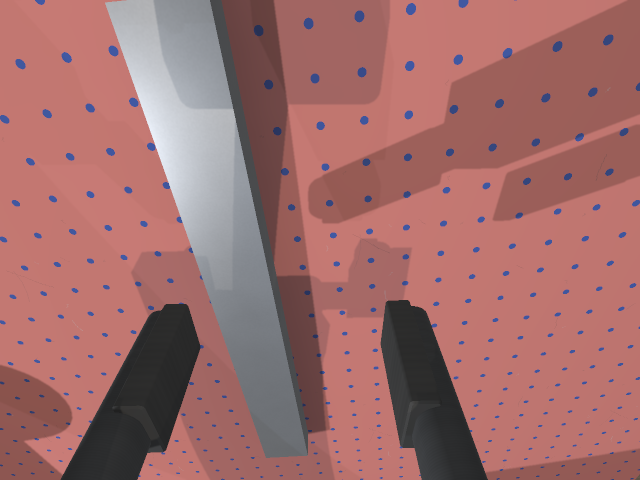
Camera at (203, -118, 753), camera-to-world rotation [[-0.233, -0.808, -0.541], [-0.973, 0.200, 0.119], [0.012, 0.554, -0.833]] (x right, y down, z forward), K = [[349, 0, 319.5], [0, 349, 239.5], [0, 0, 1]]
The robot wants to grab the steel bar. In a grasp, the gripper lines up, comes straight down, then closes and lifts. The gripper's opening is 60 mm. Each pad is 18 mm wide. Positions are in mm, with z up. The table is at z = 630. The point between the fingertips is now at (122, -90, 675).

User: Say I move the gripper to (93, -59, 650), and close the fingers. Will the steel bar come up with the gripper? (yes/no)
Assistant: no

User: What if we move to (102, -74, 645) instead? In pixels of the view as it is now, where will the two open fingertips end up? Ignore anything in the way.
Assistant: (200, 312) and (341, 310)

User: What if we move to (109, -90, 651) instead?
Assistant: (226, 305) and (378, 303)

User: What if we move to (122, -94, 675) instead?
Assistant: (208, 323) and (397, 320)
